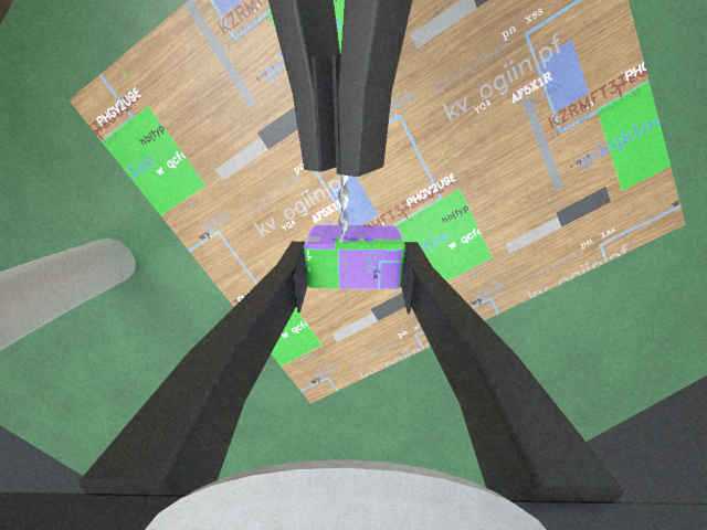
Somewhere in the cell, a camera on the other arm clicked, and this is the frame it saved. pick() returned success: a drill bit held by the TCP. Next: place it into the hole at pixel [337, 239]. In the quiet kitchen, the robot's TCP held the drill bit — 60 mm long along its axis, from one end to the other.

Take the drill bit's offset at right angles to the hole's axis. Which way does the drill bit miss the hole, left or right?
right
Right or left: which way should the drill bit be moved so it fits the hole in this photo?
left
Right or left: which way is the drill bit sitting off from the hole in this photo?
right
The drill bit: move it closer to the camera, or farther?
Farther
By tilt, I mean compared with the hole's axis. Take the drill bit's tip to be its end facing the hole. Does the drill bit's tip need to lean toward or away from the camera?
It needs to lean toward the camera.
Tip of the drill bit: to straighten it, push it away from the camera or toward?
Toward
